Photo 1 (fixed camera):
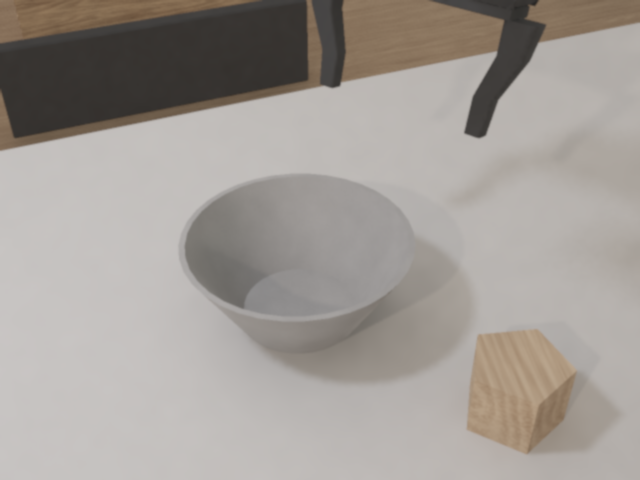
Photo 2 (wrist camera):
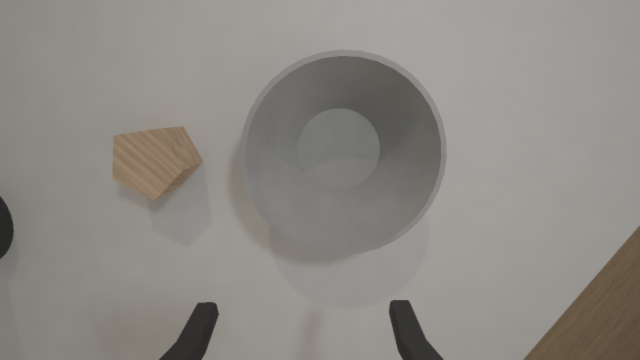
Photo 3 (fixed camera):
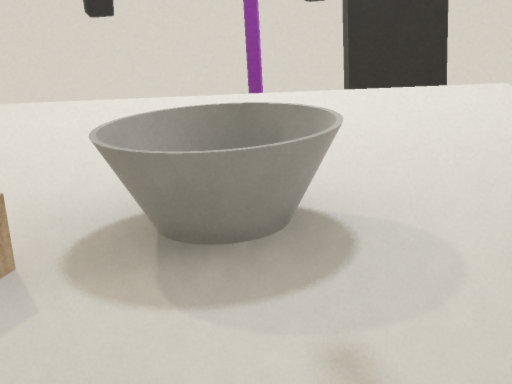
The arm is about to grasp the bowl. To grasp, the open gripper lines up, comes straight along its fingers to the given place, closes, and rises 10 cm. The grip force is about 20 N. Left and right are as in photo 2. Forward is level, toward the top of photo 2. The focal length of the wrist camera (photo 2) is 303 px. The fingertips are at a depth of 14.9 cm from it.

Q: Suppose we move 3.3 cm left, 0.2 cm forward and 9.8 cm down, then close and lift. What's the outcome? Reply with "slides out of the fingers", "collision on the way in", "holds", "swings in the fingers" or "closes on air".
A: collision on the way in

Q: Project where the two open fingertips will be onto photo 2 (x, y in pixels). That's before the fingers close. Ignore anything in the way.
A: (216, 230) and (321, 228)

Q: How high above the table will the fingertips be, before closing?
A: 1.8 cm
